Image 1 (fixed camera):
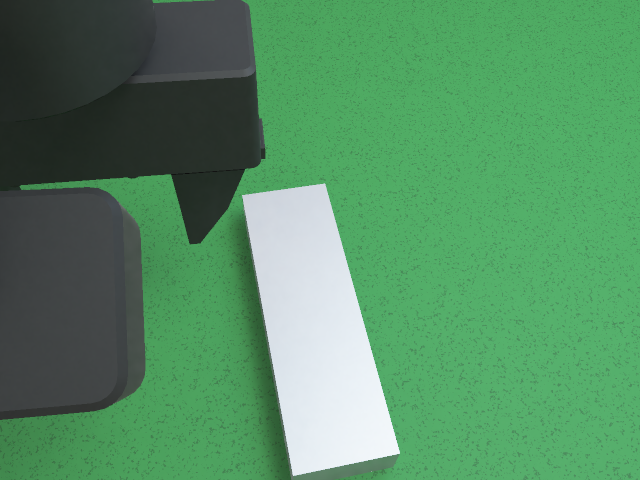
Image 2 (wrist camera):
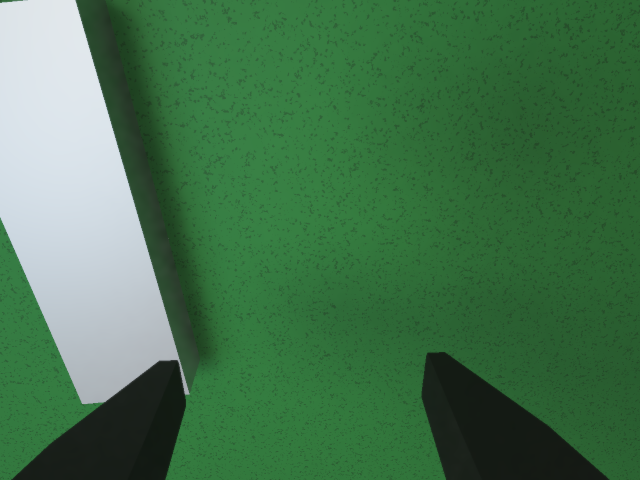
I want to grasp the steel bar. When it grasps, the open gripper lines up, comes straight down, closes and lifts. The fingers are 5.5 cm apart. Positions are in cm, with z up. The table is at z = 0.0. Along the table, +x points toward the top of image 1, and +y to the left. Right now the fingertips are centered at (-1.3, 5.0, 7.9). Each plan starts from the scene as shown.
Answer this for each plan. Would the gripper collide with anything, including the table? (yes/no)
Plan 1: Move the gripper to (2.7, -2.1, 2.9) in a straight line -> no
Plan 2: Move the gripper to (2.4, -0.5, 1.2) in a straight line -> yes
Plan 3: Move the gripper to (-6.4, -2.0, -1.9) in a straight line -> yes
